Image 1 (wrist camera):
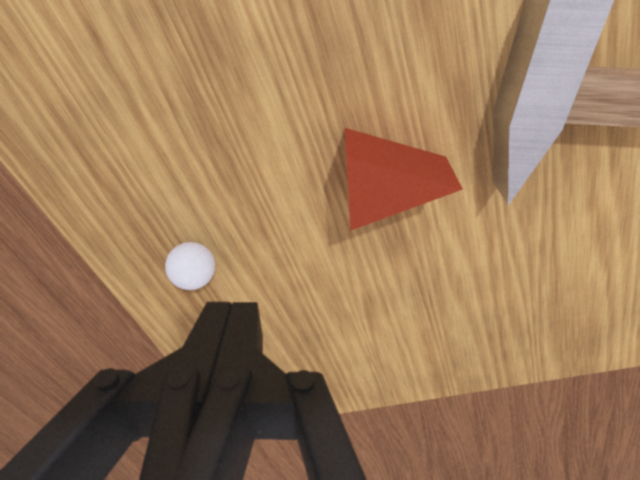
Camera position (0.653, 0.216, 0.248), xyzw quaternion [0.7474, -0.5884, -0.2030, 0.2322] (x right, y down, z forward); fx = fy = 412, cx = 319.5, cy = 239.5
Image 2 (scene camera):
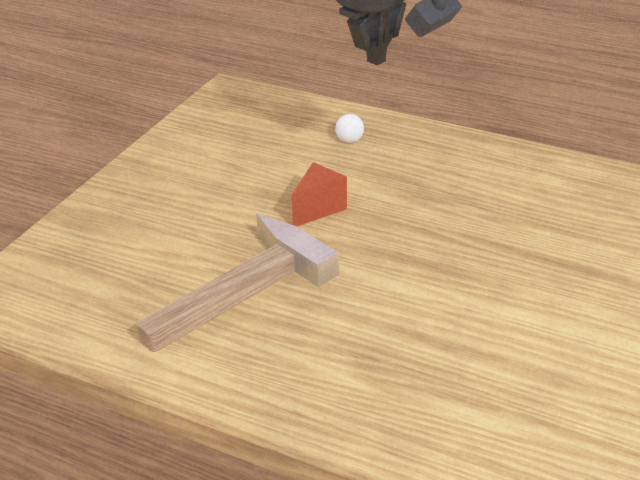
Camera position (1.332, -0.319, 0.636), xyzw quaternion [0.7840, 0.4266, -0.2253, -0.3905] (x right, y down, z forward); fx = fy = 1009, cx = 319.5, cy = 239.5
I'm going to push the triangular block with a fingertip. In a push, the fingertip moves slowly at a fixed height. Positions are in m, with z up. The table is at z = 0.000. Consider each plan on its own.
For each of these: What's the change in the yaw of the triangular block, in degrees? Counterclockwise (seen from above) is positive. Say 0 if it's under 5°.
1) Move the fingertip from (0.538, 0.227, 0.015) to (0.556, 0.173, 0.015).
-22
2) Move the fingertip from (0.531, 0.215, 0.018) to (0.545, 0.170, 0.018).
0
